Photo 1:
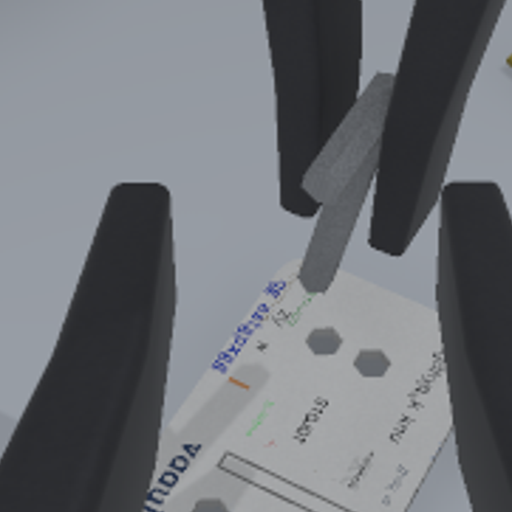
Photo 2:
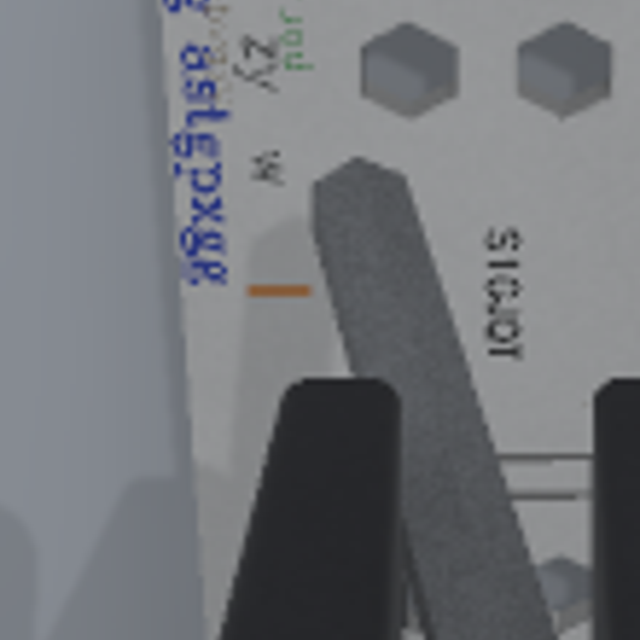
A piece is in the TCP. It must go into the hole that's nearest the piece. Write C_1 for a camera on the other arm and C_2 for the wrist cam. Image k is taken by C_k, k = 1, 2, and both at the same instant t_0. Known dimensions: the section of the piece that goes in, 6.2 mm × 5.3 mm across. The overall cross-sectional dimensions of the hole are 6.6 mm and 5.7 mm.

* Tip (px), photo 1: (314, 279)
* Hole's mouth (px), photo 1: (323, 340)
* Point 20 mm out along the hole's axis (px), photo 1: (329, 270)
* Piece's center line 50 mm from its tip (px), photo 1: (379, 106)
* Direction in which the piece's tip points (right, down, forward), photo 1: [-0.19, 0.53, 0.82]
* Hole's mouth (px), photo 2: (408, 73)
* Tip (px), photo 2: (357, 200)
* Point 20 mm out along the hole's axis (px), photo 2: (400, 236)
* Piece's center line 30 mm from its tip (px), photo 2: (457, 530)
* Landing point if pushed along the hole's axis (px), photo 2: (366, 73)
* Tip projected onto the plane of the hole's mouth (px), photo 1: (311, 335)

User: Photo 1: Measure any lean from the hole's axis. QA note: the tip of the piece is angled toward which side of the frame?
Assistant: Left

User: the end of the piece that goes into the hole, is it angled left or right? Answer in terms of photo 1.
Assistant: left

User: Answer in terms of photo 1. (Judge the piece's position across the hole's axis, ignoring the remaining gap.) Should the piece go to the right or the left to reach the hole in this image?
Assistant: The right

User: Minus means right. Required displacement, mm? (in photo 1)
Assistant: -2.3 mm

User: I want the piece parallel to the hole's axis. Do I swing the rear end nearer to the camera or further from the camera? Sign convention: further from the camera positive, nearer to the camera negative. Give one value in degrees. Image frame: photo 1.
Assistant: 7.9

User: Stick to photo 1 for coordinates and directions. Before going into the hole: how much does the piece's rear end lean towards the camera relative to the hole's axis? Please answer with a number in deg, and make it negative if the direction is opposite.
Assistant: 7.9

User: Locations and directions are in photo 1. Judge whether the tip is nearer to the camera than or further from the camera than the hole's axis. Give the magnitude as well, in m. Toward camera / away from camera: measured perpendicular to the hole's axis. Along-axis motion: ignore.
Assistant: Further, 0.0010 m

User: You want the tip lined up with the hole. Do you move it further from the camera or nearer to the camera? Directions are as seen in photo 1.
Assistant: Nearer

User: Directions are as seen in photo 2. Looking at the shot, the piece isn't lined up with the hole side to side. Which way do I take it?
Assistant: Right
